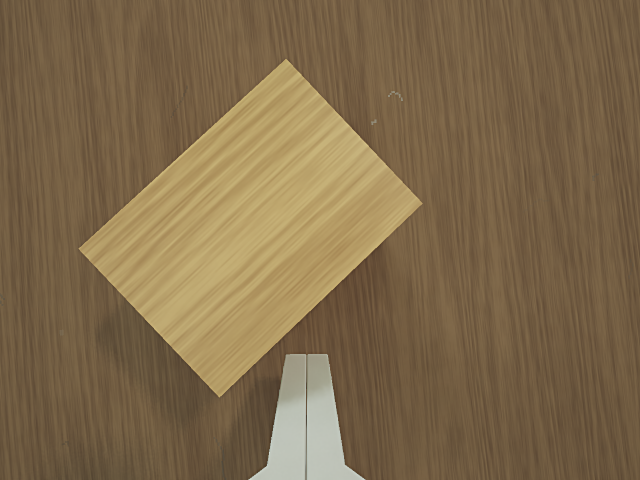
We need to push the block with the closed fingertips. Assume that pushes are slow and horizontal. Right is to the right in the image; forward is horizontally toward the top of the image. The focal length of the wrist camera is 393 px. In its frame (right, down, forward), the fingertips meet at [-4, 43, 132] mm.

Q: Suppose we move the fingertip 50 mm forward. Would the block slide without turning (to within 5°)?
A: No

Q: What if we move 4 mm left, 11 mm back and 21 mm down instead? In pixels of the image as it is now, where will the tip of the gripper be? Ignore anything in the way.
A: [296, 380]

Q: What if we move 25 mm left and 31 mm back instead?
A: [232, 462]

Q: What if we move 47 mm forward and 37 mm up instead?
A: [306, 221]

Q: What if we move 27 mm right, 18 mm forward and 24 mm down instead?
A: [372, 304]
